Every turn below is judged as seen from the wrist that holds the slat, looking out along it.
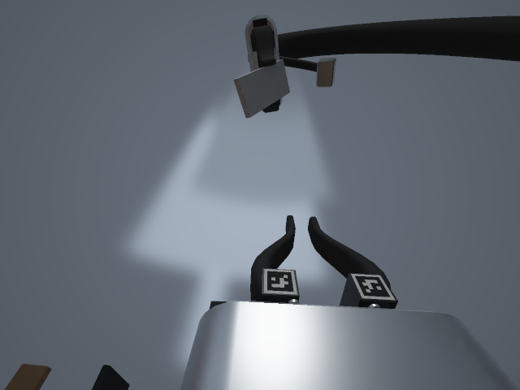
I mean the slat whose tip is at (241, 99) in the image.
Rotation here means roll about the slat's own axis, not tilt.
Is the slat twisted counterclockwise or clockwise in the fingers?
Clockwise
